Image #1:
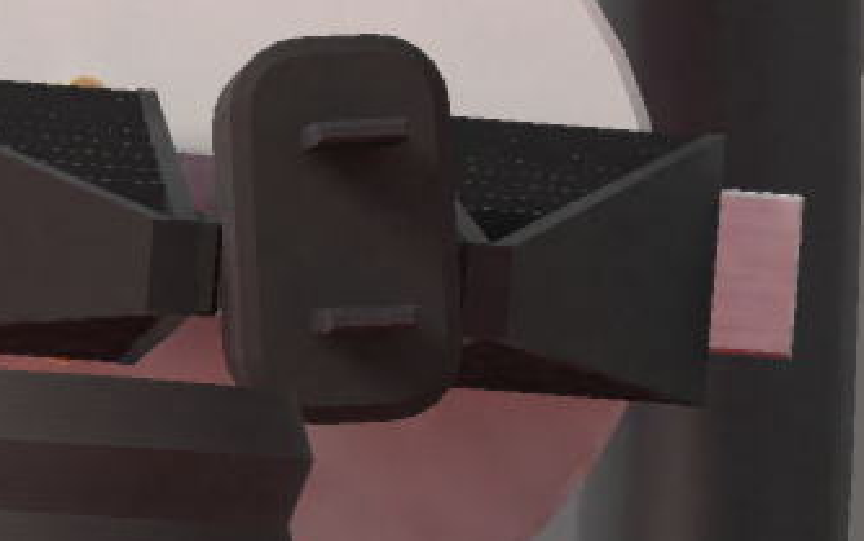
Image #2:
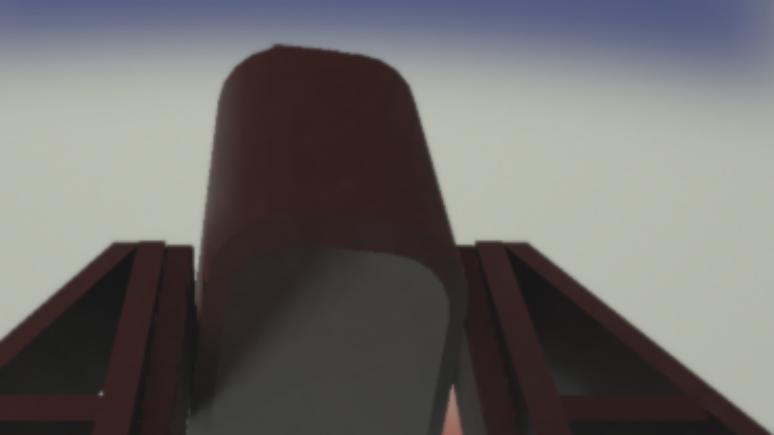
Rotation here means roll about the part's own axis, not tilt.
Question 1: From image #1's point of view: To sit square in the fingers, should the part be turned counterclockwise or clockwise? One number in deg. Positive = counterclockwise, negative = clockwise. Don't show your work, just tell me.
-7
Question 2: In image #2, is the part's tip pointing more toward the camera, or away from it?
Away
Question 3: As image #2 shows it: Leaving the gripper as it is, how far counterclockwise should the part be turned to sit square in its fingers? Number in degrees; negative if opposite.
7
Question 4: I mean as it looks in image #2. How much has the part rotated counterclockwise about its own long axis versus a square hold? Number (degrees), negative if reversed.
-7
